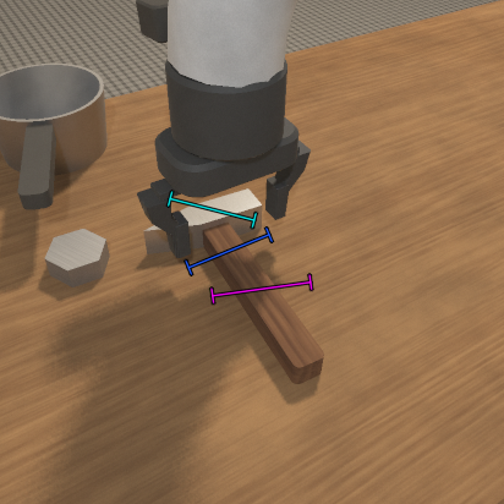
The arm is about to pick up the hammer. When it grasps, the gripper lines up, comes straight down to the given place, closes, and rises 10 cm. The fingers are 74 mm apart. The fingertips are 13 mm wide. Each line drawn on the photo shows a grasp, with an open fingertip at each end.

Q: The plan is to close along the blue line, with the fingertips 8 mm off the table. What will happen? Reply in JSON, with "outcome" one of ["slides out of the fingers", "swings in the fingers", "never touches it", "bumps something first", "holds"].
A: {"outcome": "holds"}
